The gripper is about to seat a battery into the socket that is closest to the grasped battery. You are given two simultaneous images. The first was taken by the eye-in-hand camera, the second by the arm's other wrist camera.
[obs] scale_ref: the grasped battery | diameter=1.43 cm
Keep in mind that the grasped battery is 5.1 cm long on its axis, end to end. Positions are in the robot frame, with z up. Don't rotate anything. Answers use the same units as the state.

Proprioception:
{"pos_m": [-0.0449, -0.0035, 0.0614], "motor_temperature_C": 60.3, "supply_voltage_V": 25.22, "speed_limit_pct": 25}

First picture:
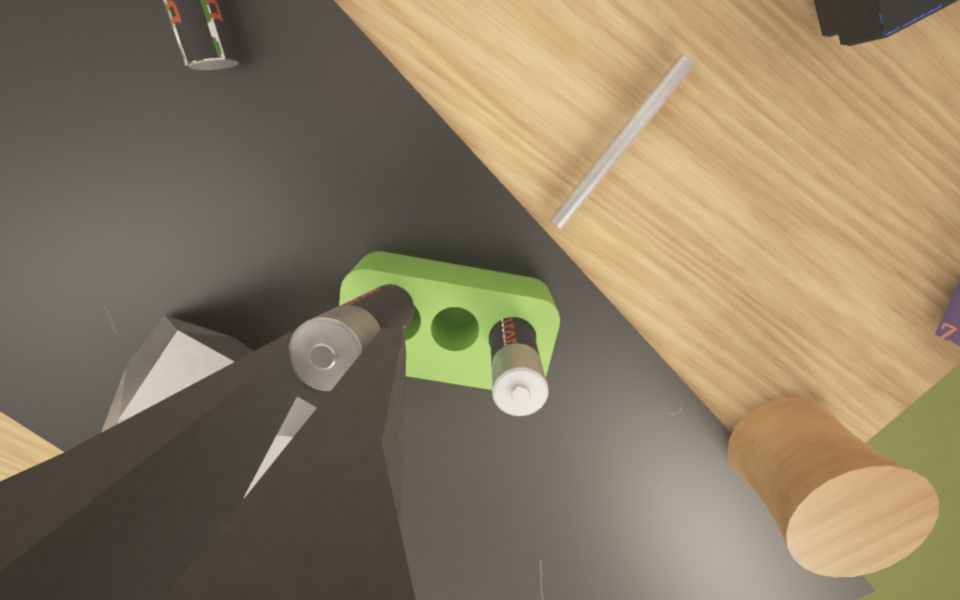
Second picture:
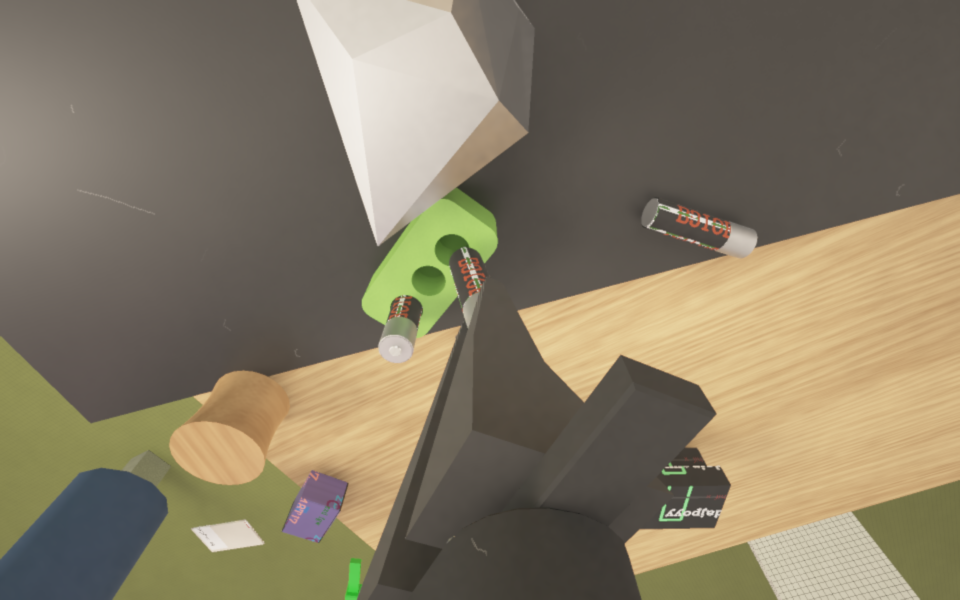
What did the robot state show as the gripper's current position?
[-0.0449, -0.0035, 0.0614]

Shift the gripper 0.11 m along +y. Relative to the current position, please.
[0.0000, 0.1100, 0.0000]
